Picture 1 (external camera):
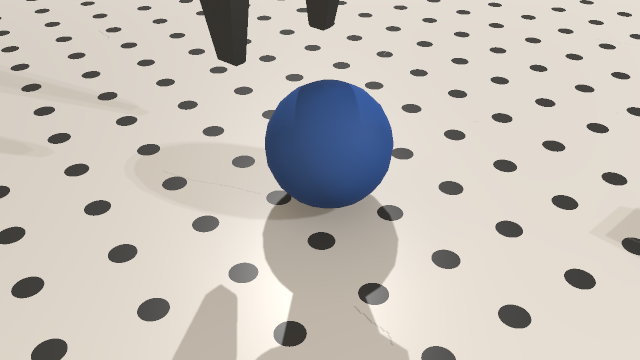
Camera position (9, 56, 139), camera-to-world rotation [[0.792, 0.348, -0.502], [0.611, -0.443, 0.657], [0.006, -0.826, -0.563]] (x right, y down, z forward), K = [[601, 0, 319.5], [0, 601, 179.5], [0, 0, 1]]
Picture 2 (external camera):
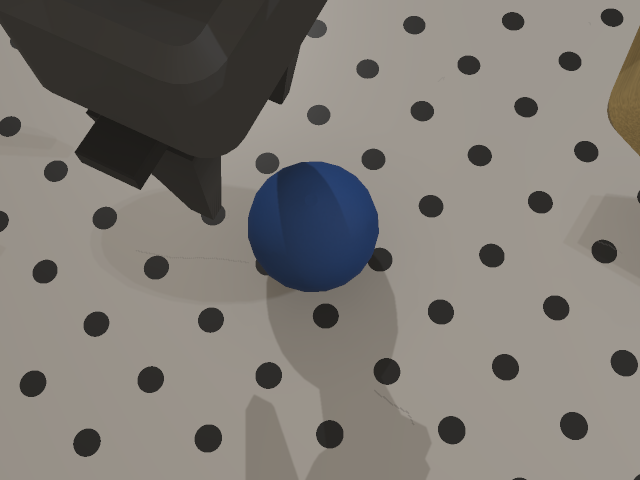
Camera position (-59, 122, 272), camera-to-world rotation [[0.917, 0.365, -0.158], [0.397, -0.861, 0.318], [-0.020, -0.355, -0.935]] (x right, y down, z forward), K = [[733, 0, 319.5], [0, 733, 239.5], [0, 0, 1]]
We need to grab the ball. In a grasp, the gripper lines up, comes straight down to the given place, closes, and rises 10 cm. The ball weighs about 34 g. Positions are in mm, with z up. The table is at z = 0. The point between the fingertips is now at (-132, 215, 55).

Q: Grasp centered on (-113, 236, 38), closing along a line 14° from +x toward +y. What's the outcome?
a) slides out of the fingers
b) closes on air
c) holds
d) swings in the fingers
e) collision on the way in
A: b
